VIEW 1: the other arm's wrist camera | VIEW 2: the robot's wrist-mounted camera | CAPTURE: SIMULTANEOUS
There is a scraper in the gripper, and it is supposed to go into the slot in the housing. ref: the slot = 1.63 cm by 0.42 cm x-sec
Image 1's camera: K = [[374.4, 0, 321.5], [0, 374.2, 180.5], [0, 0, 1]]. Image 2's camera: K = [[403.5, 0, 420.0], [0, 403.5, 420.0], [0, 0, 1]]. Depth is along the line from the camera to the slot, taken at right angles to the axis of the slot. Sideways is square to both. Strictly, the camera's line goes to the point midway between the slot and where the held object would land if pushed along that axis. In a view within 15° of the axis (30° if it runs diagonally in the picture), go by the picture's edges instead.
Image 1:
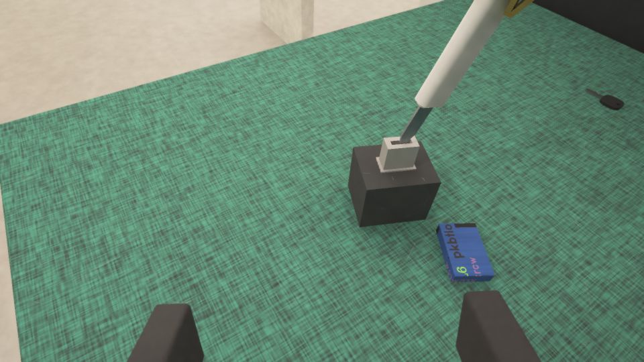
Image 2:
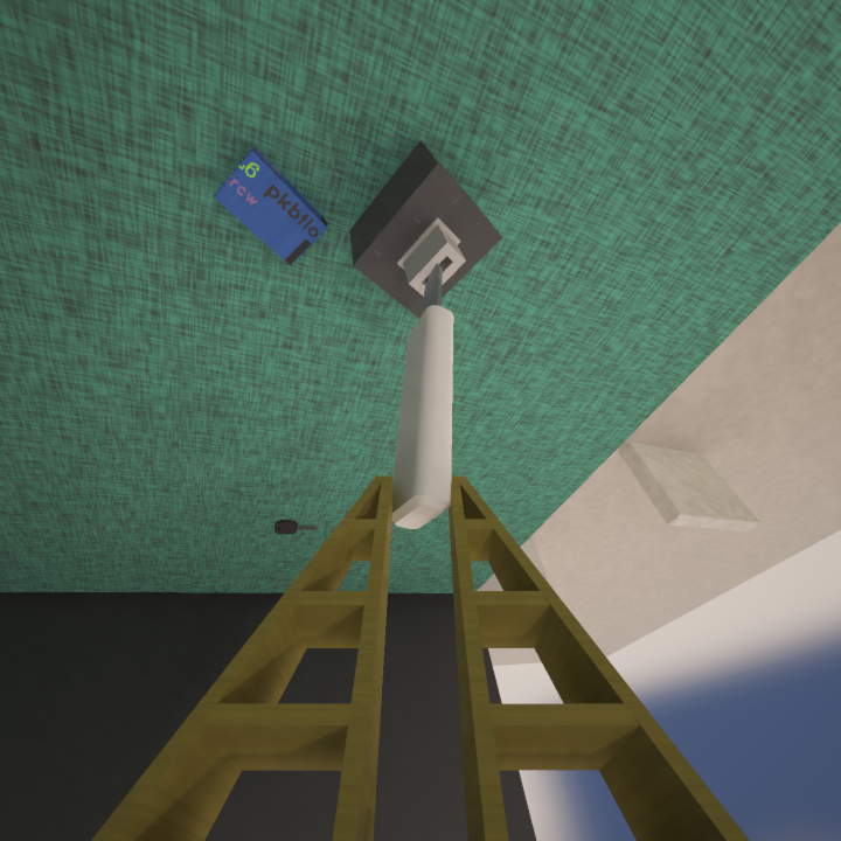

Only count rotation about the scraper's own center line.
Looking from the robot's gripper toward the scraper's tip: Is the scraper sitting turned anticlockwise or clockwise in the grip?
clockwise
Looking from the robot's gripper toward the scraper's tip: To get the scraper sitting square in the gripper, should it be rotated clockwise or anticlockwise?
anticlockwise
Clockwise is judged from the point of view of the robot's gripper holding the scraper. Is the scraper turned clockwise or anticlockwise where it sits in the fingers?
clockwise
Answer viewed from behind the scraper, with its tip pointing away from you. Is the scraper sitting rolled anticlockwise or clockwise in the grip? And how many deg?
27° clockwise
